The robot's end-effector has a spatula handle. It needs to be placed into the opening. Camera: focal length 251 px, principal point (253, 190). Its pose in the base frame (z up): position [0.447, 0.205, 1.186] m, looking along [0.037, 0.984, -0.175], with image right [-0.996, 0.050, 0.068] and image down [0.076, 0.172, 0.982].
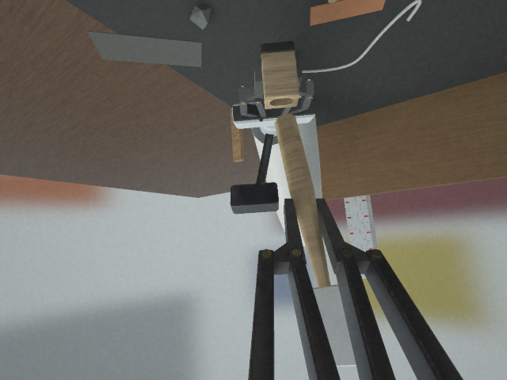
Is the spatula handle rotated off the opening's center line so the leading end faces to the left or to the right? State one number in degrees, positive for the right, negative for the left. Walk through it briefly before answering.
Leading end at (284, 116)
50 mm back along its center line: (297, 174)
If it were straight, that would be at (290, 179)
The difference has a component of 8.0 px to the right
At about 1.41 px/mm, that's 8.0 / 1.41 = 5.7 mm
Its rear end leans asin(5.7 / 50) = 7° that way, so its leading end points to the left
Final answer: -7
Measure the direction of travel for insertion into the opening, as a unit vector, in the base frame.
[0.00, -0.02, -1.00]
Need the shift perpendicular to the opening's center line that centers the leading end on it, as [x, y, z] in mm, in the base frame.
[0.9, 0.4, 0.0]
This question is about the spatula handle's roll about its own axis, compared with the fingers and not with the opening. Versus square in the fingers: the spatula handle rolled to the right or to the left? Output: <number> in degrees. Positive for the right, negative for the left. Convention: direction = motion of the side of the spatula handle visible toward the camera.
-24
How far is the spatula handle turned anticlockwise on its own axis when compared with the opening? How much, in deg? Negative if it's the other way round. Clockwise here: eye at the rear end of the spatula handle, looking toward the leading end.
20
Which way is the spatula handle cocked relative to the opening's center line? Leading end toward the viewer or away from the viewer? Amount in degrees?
12° away
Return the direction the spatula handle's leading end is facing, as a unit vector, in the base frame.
[0.09, 0.20, -0.98]
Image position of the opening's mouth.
(281, 102)
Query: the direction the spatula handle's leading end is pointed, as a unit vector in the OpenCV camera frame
[-0.15, -0.92, 0.37]
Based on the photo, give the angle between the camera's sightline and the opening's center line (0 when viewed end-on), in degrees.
62
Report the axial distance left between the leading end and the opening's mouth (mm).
12.3
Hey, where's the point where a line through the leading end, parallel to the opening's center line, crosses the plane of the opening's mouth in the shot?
(282, 101)
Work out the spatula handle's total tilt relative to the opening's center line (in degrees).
14
